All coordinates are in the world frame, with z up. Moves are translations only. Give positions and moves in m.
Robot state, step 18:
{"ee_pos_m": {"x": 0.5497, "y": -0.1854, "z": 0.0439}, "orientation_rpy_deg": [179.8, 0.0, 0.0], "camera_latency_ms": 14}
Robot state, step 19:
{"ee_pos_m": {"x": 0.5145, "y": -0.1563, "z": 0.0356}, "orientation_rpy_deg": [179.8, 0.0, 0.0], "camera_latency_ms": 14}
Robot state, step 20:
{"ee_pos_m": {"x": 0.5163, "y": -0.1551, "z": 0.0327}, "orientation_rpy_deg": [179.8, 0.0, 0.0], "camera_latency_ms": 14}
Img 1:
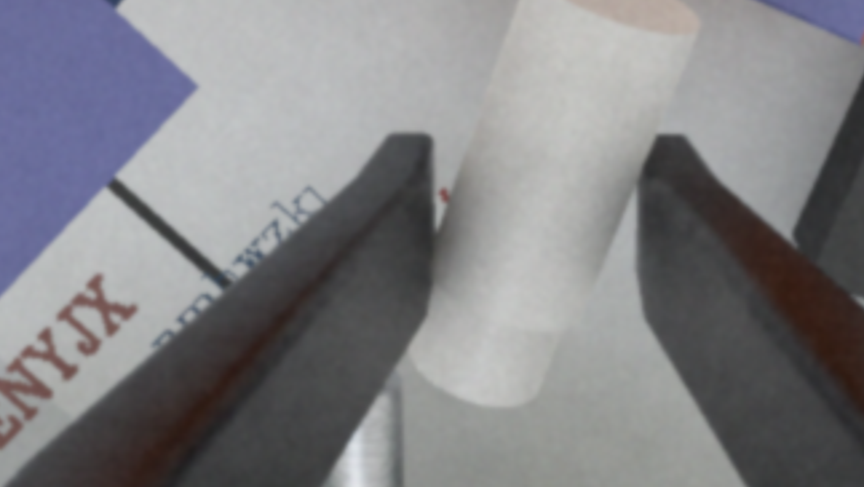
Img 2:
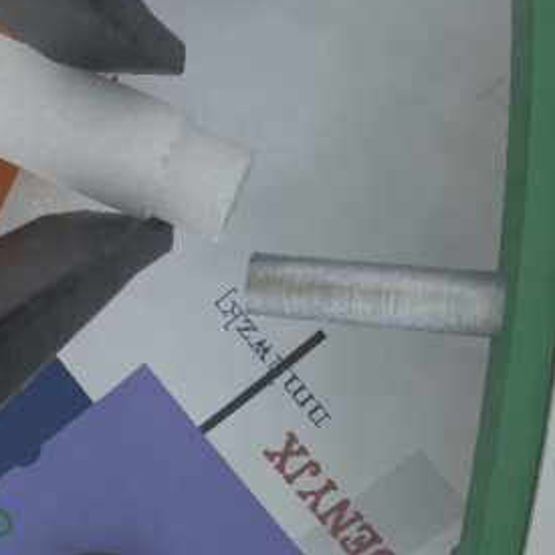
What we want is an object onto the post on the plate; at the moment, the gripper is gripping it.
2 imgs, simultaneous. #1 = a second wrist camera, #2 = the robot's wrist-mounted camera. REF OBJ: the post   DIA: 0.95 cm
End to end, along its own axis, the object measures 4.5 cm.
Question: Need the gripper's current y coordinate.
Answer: -0.1551
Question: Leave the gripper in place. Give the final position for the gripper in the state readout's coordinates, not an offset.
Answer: {"x": 0.5163, "y": -0.1551, "z": 0.0327}
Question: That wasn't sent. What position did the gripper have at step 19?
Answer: {"x": 0.5145, "y": -0.1563, "z": 0.0356}
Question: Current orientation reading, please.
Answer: [179.8, 0.0, 0.0]
